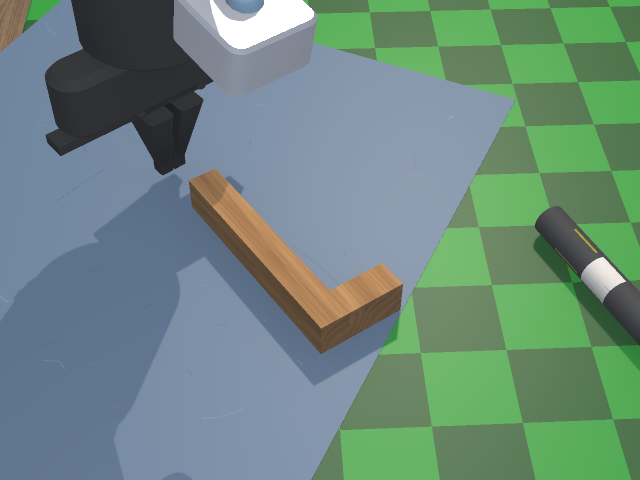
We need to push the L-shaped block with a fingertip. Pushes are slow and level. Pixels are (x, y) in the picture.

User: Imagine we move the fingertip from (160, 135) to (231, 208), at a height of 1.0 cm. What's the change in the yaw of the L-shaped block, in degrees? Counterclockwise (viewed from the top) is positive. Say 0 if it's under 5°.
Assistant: 0
